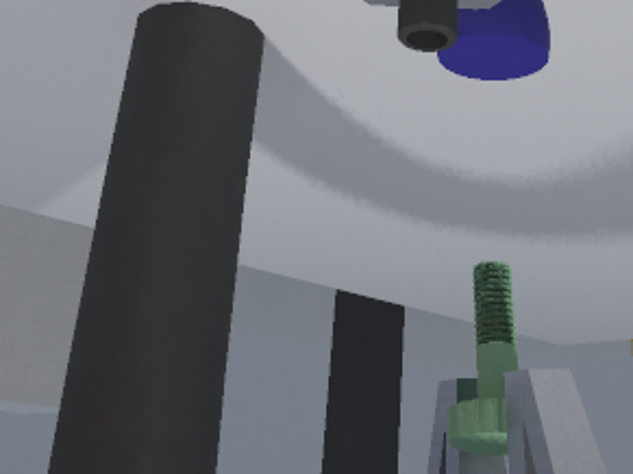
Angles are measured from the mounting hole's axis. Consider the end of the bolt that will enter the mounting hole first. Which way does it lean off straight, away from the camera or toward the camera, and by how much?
Away from the camera, 7°
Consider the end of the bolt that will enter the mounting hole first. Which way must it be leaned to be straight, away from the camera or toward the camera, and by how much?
Toward the camera, 7°
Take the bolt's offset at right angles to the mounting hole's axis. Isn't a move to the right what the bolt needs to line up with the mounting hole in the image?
No
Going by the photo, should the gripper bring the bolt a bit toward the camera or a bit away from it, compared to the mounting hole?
A bit toward the camera, 3 mm.
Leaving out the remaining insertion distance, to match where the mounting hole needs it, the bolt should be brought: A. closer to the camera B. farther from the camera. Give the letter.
A
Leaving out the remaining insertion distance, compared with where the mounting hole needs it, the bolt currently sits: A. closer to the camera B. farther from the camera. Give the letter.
B
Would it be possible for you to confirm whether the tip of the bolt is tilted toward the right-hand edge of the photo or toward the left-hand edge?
It is tilted toward the left-hand edge.
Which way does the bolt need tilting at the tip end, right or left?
Right
